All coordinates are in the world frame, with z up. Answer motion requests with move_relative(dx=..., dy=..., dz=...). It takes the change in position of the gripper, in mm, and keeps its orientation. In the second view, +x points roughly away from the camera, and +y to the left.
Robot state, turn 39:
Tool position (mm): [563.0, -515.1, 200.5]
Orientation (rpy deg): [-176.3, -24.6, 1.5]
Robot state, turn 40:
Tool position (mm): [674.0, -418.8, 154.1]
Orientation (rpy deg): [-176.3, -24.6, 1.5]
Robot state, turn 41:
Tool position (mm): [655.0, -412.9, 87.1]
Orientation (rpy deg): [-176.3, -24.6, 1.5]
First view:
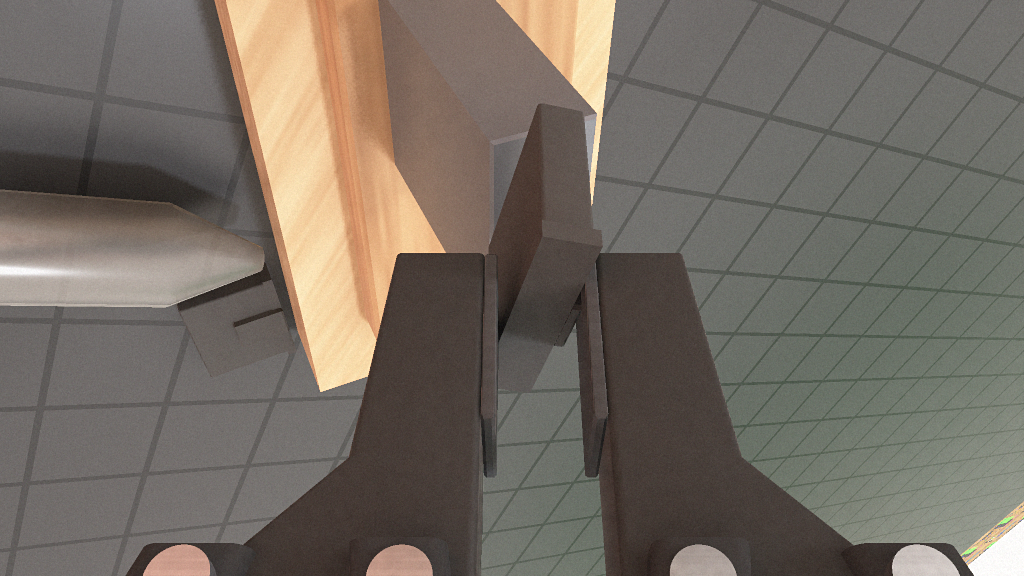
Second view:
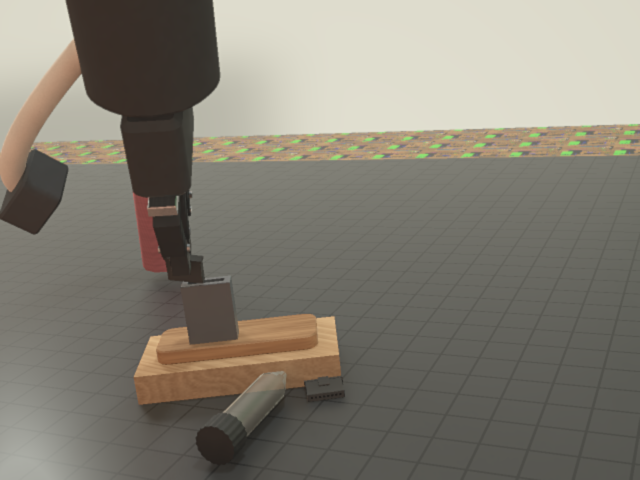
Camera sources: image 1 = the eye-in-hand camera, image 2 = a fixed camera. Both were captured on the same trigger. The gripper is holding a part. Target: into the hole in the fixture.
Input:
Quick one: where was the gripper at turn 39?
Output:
[563.0, -515.1, 200.5]
